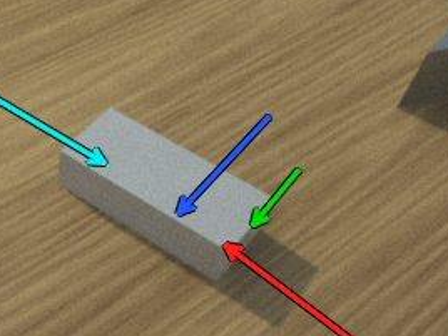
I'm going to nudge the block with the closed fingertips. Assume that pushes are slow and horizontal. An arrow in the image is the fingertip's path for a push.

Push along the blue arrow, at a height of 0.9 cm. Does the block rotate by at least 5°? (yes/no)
yes
